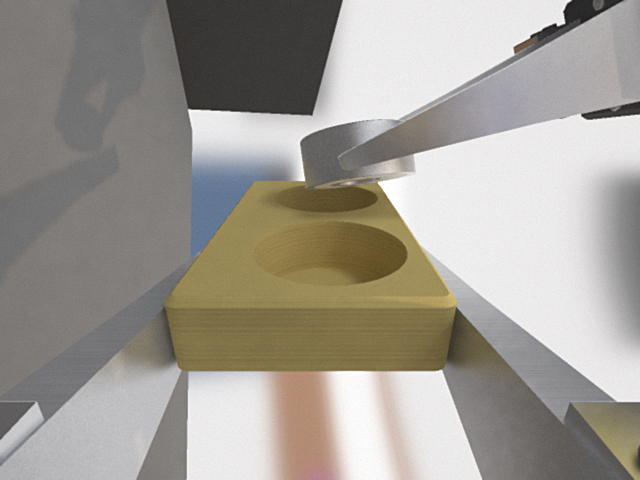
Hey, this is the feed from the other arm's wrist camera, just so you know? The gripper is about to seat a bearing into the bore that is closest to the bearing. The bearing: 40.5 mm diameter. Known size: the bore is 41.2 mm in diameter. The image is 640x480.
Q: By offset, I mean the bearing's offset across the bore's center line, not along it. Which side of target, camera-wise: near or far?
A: Near.
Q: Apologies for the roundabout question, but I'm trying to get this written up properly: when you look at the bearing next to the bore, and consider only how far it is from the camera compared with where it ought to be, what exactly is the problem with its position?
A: It's too close to the camera
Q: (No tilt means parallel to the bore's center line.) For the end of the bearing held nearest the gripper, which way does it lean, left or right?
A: left
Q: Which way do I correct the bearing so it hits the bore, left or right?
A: left
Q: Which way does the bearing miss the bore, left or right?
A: right
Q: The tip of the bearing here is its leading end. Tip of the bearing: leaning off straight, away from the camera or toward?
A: Toward
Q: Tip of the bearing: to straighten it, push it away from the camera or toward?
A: Away
